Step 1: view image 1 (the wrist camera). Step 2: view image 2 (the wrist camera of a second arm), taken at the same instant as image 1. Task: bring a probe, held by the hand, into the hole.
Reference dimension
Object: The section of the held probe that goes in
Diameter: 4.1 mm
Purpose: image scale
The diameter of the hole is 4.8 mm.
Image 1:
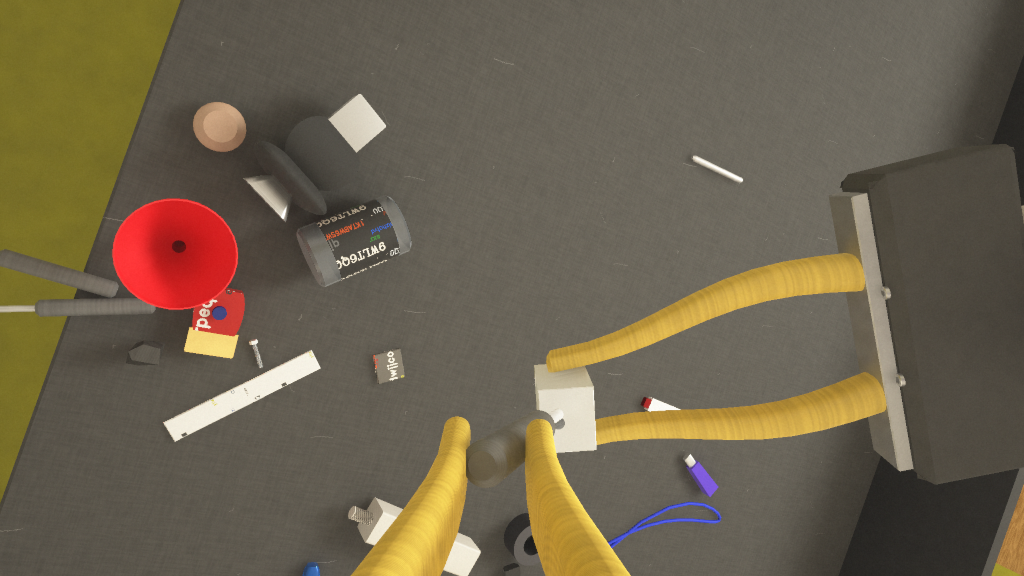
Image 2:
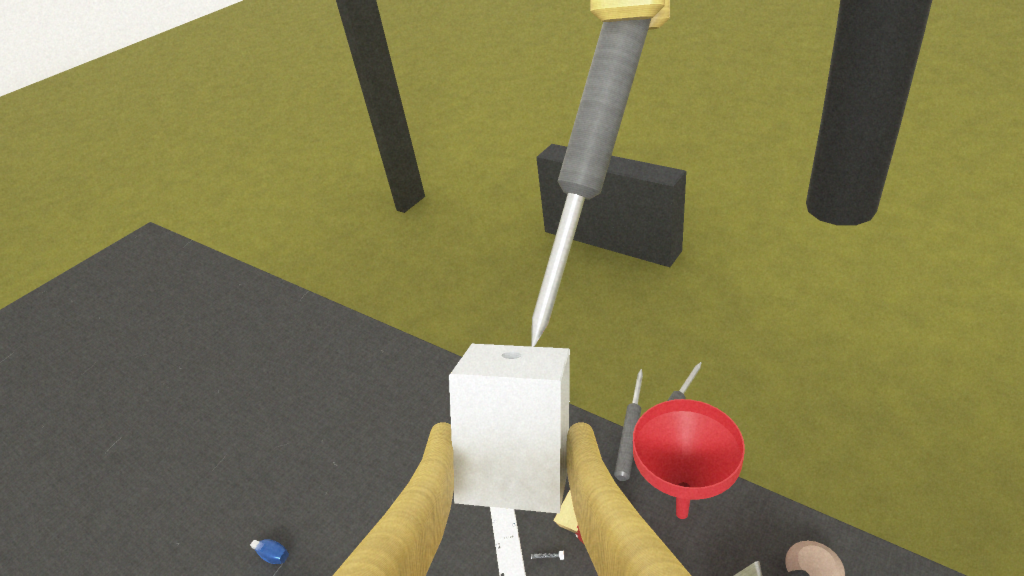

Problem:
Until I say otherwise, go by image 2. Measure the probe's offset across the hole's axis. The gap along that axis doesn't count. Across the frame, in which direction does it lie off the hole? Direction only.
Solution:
right

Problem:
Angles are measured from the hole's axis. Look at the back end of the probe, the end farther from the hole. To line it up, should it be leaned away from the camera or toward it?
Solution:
Toward it

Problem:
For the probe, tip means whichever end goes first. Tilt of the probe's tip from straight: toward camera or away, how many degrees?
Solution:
Toward, 12°

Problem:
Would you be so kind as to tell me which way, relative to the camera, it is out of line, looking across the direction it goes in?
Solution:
Toward the camera

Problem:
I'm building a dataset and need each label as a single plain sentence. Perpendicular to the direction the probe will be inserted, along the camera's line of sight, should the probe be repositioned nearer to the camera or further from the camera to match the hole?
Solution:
It should be repositioned further from the camera.

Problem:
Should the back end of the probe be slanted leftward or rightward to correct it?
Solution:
It should be slanted leftward.
